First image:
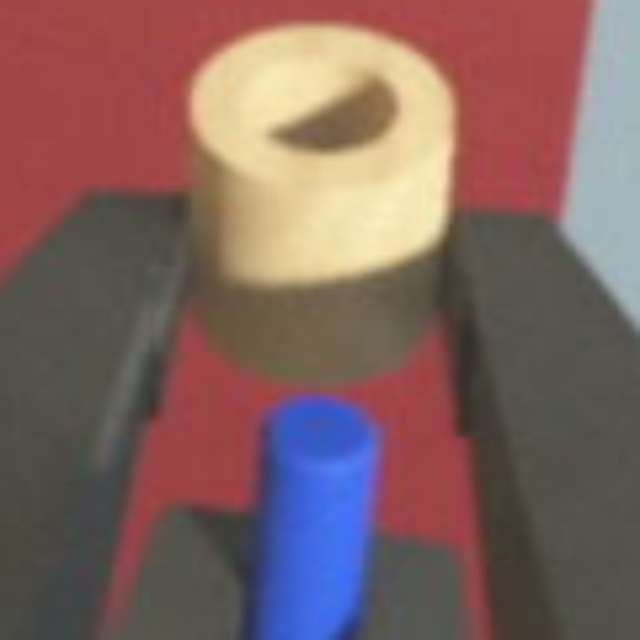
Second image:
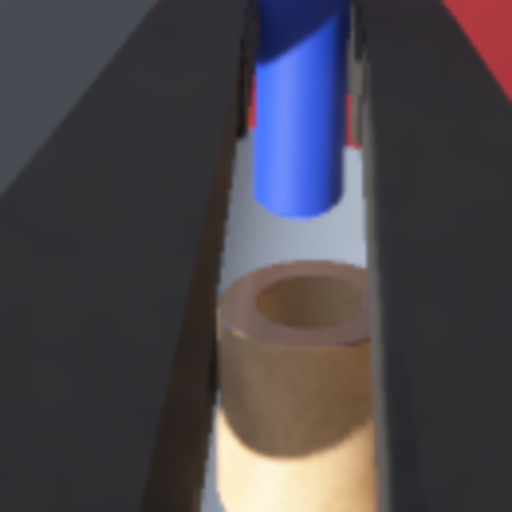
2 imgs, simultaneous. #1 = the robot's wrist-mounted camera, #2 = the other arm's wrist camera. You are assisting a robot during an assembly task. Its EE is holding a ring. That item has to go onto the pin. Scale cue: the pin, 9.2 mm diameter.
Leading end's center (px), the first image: (312, 297)
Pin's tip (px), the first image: (319, 427)
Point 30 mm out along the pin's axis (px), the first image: (357, 81)
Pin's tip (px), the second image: (298, 196)
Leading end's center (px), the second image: (310, 300)
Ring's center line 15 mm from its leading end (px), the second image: (312, 449)
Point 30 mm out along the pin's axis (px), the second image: (289, 463)
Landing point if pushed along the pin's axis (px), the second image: (314, 197)
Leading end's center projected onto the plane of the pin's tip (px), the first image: (298, 425)
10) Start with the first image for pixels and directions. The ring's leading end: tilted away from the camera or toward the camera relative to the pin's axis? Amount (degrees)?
Away, 9 deg
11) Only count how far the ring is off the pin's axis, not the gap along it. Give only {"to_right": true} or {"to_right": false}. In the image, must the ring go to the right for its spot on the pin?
{"to_right": true}
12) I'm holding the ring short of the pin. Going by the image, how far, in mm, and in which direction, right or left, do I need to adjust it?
1.6 mm, right
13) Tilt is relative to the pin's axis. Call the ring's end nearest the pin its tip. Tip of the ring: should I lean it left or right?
Left.
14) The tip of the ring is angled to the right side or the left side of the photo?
It is angled to the right side.
